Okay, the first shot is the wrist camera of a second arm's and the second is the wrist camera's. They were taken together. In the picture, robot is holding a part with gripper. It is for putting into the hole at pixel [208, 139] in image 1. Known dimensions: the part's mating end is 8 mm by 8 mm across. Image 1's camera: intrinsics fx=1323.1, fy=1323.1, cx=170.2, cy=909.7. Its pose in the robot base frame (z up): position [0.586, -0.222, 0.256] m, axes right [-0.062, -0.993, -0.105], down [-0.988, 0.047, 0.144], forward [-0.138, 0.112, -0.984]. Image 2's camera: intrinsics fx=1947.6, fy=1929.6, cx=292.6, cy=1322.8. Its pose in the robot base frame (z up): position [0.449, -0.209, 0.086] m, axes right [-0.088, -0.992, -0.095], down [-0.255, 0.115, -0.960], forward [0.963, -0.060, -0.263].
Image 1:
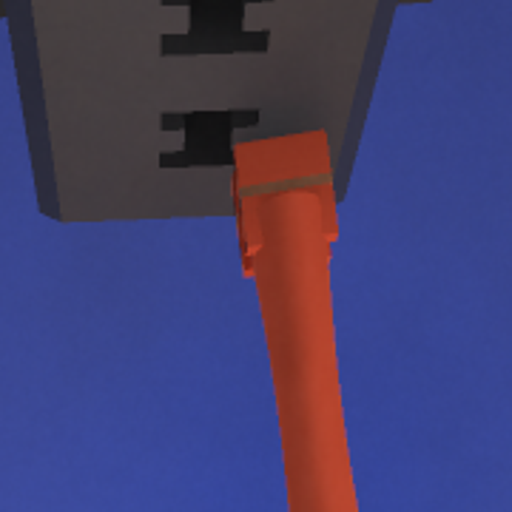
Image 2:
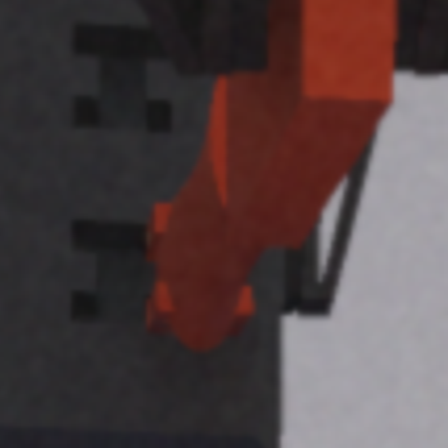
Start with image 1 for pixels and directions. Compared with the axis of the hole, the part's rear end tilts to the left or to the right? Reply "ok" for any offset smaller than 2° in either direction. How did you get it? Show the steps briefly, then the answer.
Tip at (276, 155)
20 mm back along its center line: (306, 388)
If it were straight, that would be at (287, 381)
The difference has a component of 20.4 px to the right
At about 11.2 px/mm, that's 20.4 / 11.2 = 1.8 mm
Its rear end leans asin(1.8 / 20) = 5° that way, so its tip points to the left
Final answer: Right
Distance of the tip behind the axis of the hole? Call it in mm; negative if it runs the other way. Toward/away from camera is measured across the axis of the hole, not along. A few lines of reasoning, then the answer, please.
Image 1: tip at (276, 155), hole at (208, 139)
Image 2: tip at (191, 285), hole at (121, 273)
Let g be the gap along the axis, d the offset away from image 1's camera, and s the offset to the right in image 1
s ≈ 6.0 mm
In image 1 it looks 1.6 mm out along the axis: 0.87 g + 0.5 d - 0.01 s = 1.6
In image 2 it looks -0.9 mm out along the axis: 0.36 g - 0.93 d + 0.05 s = -0.9
Solving: g = 1.0 mm, d = 1.7 mm
Final answer: 1.7
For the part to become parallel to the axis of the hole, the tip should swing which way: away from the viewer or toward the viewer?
Away
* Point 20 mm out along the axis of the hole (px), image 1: (218, 367)
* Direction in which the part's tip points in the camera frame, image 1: [-0.15, -0.98, -0.14]
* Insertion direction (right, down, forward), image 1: [-0.05, -1.00, -0.01]
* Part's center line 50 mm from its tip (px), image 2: (291, 78)
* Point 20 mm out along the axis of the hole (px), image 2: (117, 166)
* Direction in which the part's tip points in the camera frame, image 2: [-0.17, -0.25, 0.95]
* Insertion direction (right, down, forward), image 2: [-0.07, -0.13, 0.99]
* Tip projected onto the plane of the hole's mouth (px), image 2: (191, 290)
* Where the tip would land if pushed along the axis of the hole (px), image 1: (275, 144)
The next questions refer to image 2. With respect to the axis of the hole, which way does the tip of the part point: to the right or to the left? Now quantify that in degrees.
Left, 6°
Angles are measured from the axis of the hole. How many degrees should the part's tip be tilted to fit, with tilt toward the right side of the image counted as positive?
6°
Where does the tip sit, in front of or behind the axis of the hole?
In front
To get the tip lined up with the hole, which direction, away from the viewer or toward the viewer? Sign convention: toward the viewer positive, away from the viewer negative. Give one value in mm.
-1.1
